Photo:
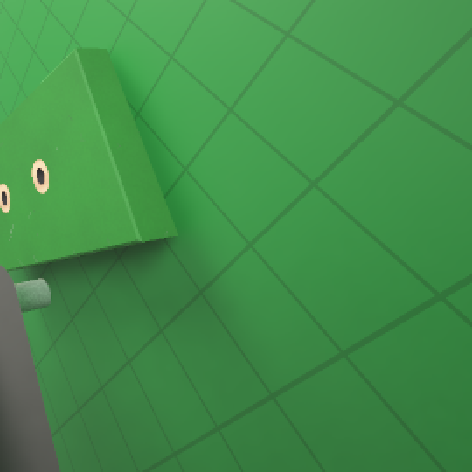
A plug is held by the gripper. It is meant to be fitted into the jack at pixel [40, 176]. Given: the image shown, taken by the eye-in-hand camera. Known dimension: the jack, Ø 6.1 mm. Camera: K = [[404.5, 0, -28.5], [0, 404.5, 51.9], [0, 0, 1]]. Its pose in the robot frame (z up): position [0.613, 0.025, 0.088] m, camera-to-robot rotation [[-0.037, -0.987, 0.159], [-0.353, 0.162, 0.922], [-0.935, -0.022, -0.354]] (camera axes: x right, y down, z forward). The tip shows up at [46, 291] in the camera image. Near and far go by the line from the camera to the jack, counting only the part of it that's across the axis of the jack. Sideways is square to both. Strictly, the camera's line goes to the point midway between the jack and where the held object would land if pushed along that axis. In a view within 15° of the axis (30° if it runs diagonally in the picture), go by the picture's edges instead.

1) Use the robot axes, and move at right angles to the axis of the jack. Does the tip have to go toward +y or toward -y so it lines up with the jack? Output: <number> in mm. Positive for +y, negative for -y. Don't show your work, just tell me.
+47
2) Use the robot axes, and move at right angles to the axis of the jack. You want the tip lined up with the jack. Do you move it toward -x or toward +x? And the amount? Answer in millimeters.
17 mm +x
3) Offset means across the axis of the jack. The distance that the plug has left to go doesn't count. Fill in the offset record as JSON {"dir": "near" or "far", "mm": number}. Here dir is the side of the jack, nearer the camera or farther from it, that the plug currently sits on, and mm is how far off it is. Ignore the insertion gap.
{"dir": "near", "mm": 40}
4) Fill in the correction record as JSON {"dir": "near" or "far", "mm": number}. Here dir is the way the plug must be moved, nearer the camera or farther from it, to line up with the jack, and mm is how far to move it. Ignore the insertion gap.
{"dir": "far", "mm": 40}
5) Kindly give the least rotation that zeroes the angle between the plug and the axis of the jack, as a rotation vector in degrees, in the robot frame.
[-4, -1, 0]
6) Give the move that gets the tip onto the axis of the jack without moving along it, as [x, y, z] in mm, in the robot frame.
[17.4, 46.7, 0.0]
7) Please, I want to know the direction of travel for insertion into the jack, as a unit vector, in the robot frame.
[0.00, 0.00, -1.00]
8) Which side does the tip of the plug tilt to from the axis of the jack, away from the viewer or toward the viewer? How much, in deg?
Can't tell exactly from this view: somewhere between 23° toward and 7° away. I'd look again from closer, or from another side.
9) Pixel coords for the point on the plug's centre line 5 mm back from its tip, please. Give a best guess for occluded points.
[27, 296]
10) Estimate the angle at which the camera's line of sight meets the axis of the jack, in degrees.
61
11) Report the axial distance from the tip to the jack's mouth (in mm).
27
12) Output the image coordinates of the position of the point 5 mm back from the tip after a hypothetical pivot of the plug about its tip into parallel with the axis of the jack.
[27, 296]
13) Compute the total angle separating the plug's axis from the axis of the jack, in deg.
4
